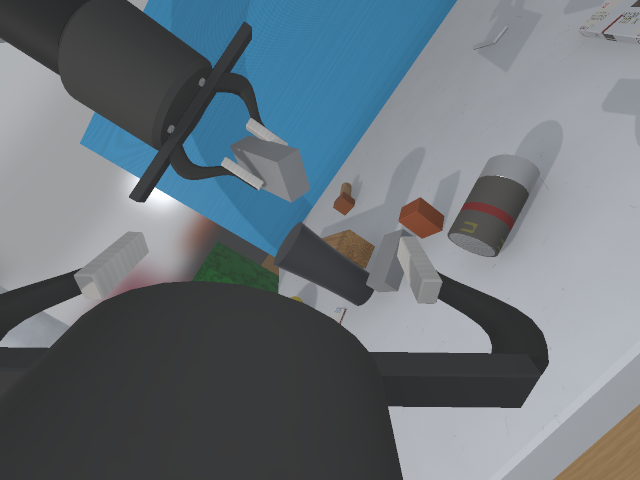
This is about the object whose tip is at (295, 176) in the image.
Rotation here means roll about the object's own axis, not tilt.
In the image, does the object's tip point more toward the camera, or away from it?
Toward
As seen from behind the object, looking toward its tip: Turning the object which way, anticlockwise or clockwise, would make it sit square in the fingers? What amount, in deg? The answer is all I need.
Clockwise, 28°
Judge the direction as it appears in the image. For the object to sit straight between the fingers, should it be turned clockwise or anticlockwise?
Anticlockwise
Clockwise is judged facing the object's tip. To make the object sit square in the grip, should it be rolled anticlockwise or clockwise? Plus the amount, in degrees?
Anticlockwise, 28°
